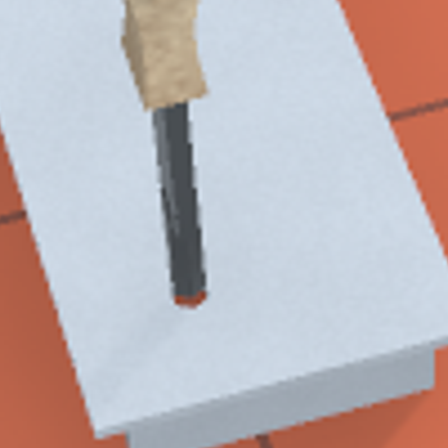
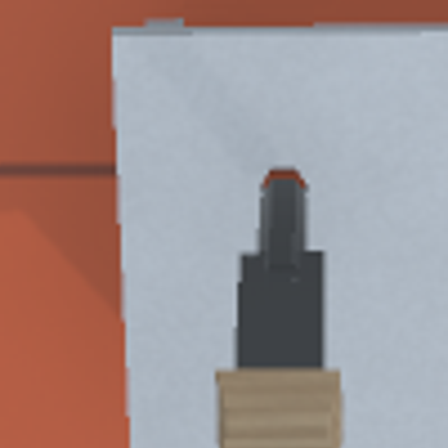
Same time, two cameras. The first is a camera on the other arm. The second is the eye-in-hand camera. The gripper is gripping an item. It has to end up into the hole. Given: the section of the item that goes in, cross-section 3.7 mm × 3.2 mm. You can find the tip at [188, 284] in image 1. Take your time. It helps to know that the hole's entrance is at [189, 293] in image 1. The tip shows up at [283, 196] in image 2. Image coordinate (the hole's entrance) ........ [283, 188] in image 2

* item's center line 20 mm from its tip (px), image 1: [174, 156]
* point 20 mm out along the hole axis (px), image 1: [175, 166]
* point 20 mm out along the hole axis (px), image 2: [281, 310]
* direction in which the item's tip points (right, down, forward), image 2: [0.00, -0.46, 0.89]
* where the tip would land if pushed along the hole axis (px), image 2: [283, 188]
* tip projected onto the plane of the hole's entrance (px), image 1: [189, 293]
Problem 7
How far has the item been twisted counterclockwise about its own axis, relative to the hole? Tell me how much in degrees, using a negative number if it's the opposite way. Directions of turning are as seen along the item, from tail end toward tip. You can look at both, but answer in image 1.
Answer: 0
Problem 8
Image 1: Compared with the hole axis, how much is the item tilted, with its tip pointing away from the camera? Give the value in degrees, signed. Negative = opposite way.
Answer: 0
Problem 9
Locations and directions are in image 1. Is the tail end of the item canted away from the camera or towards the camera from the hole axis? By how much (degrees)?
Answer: 0 deg
